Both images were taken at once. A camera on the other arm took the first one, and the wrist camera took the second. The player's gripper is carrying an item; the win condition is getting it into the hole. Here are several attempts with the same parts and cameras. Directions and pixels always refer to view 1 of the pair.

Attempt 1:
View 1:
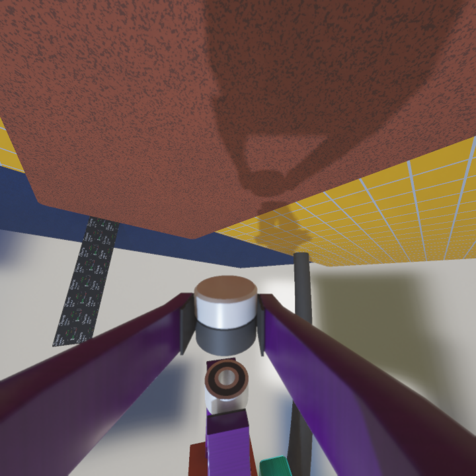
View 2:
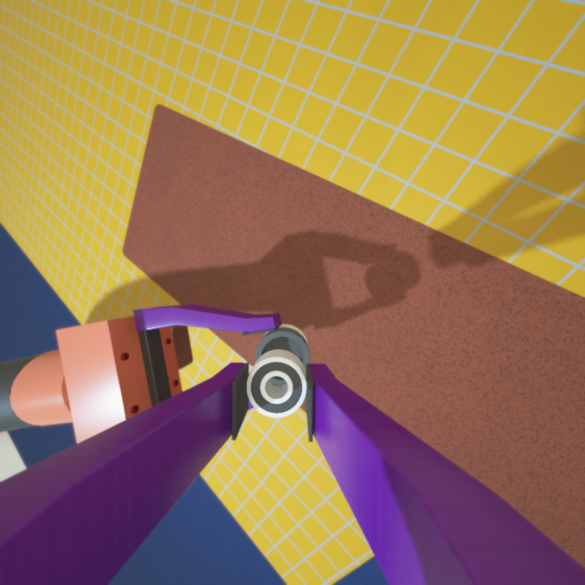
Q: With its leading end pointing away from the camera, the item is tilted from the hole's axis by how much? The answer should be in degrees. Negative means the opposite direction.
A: 0

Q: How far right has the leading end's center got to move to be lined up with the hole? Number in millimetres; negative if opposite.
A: 0

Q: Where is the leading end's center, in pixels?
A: (226, 377)

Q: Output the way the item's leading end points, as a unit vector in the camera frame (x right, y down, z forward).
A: [0.00, -0.99, -0.15]

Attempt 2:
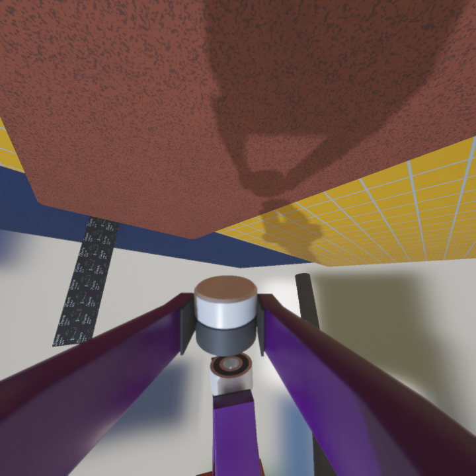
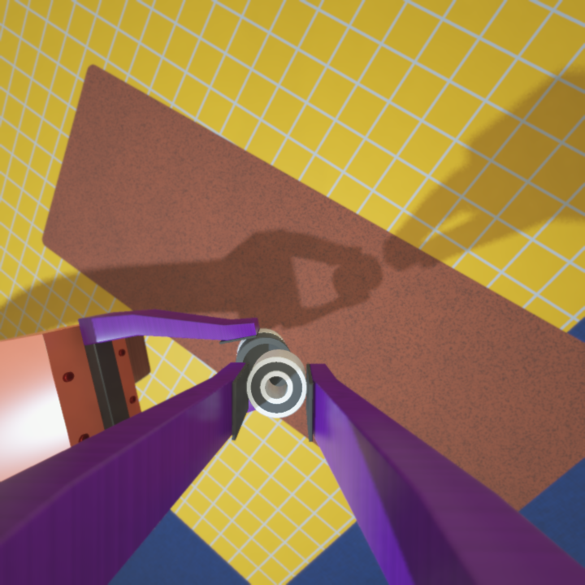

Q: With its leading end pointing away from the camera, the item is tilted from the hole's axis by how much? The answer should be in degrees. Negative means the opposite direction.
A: 12

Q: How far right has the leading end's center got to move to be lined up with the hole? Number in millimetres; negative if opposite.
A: -3

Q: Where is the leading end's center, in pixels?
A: (231, 363)

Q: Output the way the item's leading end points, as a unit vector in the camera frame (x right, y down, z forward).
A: [-0.05, -1.00, 0.05]

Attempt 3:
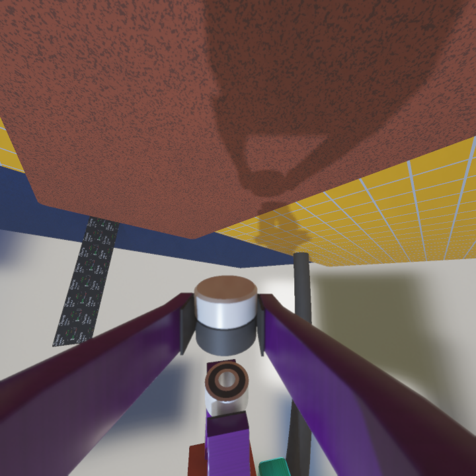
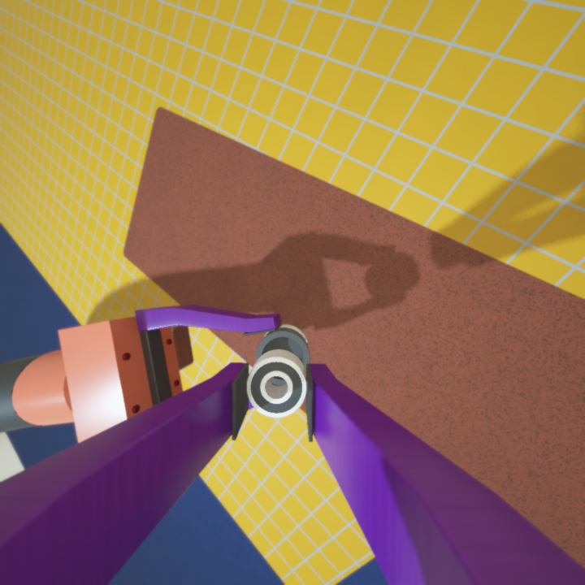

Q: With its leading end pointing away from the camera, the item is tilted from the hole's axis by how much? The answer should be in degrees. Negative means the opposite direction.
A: 0

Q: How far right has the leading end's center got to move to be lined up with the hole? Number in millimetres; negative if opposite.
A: 0

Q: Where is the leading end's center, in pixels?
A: (226, 379)

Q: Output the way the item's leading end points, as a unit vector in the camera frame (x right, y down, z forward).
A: [0.01, -0.99, -0.15]
